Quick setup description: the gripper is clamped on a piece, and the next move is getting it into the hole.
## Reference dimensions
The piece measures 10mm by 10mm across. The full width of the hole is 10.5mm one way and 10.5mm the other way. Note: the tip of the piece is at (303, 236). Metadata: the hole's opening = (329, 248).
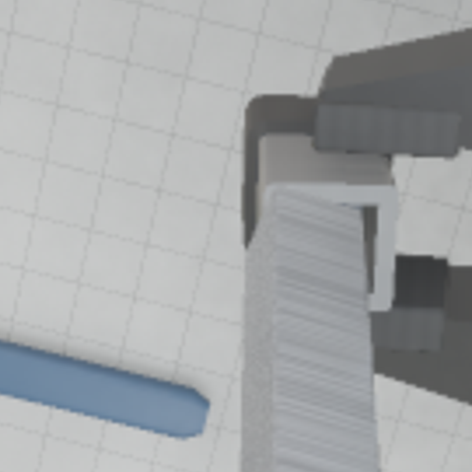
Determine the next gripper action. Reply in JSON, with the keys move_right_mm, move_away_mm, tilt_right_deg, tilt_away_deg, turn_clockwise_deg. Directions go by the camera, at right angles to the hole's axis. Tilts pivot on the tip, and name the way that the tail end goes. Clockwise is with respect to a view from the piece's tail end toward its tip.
{"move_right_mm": 2.6, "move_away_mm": 5.8, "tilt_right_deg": 5, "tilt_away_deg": -14, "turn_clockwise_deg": -18}
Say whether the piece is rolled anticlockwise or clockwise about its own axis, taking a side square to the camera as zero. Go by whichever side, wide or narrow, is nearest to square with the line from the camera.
Clockwise
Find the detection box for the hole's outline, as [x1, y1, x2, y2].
[280, 202, 378, 293]
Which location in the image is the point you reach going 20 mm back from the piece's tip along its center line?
(305, 346)
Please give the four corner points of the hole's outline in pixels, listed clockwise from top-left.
(284, 202), (378, 204), (373, 293), (280, 291)
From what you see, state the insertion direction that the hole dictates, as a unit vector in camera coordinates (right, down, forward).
[0.01, -0.39, 0.92]
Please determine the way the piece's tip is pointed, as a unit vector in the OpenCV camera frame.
[0.04, -0.61, 0.79]
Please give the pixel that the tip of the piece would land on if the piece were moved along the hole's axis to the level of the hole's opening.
(297, 204)
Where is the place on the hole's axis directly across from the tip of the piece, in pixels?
(336, 282)
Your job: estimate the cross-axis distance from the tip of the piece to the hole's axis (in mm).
6
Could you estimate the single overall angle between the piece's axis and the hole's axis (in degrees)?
15
